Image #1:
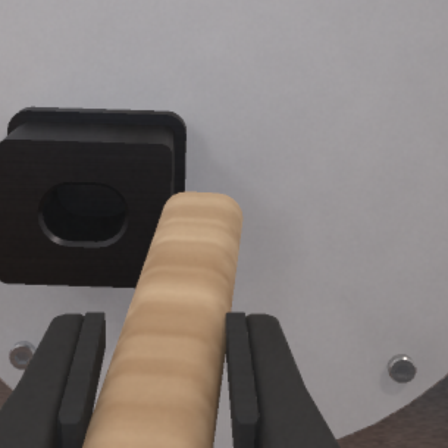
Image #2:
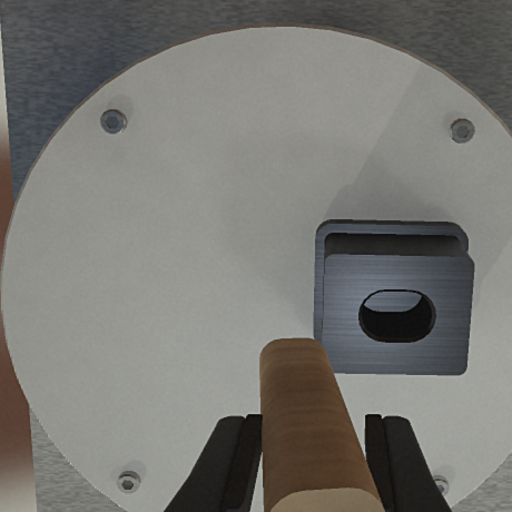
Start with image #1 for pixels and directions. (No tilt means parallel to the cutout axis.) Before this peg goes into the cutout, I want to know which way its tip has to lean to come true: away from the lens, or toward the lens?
Away from the lens
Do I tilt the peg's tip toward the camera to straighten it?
No.
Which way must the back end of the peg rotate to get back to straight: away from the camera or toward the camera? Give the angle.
Toward the camera, 10.4°
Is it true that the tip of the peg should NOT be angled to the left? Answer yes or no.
no
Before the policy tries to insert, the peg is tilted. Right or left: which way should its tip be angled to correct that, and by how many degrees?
Left, 3.7 degrees
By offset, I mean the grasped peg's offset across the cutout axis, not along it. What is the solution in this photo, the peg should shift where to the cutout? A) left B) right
A
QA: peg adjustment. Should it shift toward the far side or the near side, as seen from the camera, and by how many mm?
Far side, 8 mm
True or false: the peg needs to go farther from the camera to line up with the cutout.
True
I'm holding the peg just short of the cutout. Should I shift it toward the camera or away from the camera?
I should shift it away from the camera.
